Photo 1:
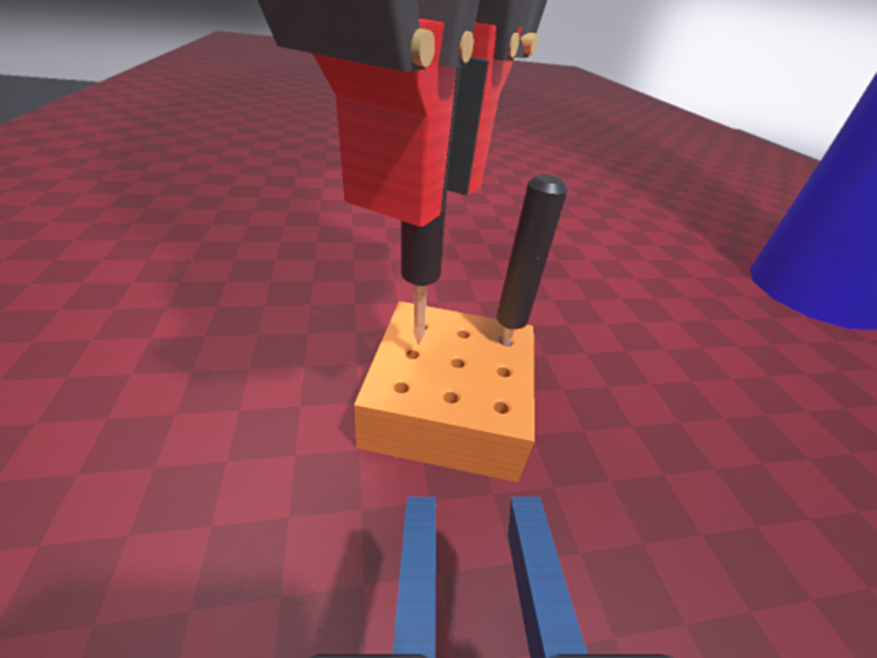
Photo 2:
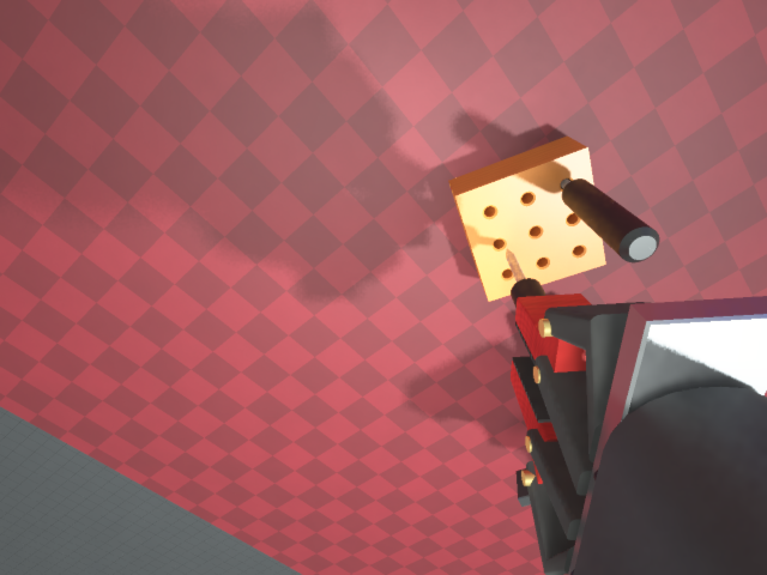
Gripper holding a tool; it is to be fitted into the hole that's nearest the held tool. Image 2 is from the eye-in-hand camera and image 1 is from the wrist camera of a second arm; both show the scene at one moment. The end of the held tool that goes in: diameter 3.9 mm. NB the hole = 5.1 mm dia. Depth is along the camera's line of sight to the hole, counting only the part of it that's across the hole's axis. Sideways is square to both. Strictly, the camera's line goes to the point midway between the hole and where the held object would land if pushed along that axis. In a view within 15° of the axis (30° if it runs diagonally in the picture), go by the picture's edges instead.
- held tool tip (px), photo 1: (418, 344)
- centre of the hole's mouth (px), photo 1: (412, 352)
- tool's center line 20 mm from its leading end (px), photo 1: (420, 301)
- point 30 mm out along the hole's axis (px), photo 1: (418, 283)
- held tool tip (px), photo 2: (506, 249)
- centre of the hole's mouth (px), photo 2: (499, 244)
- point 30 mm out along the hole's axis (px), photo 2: (516, 276)
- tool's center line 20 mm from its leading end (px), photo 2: (518, 274)
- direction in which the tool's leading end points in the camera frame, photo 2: [-0.01, -0.59, 0.81]
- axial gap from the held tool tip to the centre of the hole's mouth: 5 mm
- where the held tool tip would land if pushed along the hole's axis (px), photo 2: (504, 244)
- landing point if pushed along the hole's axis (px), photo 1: (417, 355)
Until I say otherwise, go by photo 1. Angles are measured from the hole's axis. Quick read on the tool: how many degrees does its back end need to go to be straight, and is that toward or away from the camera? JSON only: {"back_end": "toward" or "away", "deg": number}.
{"back_end": "away", "deg": 5}
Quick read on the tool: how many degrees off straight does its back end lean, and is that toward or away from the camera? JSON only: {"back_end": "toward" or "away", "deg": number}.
{"back_end": "toward", "deg": 5}
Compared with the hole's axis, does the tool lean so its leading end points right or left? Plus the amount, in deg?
2° right
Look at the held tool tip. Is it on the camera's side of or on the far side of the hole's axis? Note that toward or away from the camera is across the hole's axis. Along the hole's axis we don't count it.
camera's side
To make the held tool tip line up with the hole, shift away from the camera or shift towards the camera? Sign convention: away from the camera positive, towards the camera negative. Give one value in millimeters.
1
